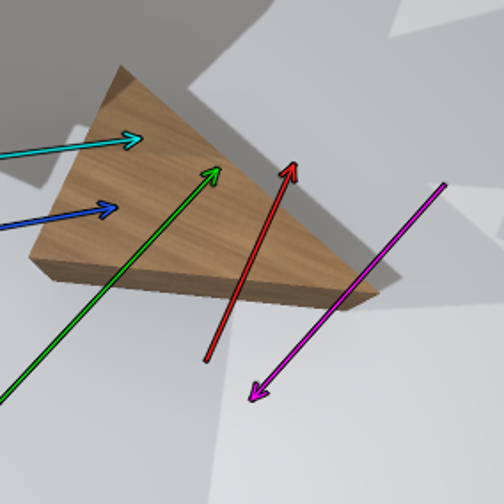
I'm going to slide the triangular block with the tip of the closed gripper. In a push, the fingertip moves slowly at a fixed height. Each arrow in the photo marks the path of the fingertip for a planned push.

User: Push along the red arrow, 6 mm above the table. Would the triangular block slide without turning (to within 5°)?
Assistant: No
